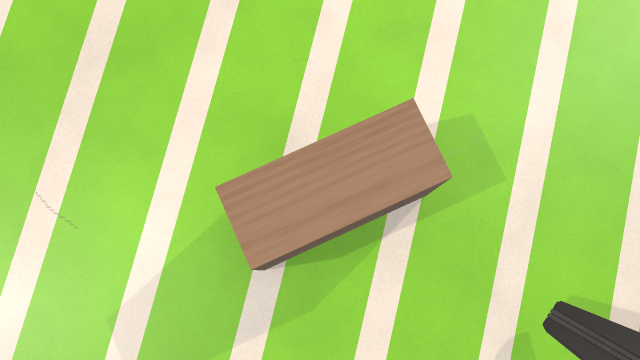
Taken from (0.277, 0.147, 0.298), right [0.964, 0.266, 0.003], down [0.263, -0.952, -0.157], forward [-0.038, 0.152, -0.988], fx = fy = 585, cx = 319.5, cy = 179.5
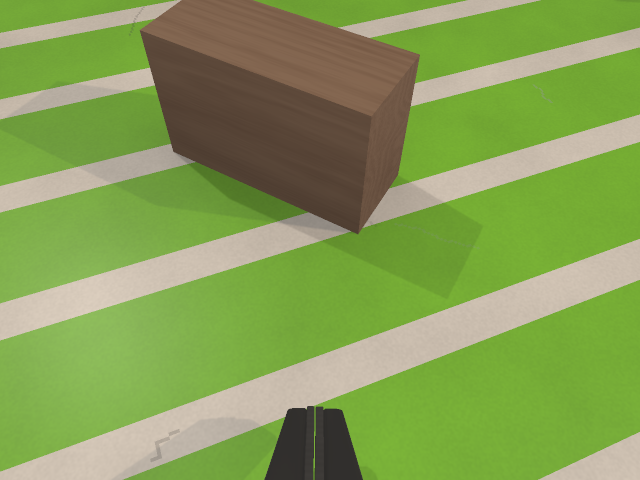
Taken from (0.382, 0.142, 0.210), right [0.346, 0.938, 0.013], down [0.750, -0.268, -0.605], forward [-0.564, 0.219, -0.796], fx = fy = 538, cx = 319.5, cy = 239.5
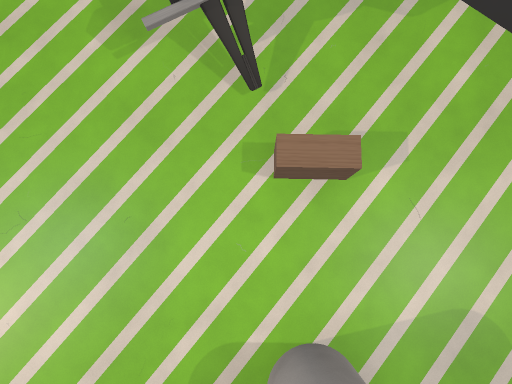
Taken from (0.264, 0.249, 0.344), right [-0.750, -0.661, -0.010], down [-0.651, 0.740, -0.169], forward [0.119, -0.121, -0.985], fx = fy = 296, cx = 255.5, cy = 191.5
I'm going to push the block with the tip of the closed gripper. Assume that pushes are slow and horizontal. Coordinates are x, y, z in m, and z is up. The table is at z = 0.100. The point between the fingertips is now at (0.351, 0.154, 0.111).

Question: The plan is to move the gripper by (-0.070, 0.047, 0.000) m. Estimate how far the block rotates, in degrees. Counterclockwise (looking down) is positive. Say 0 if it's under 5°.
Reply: 38
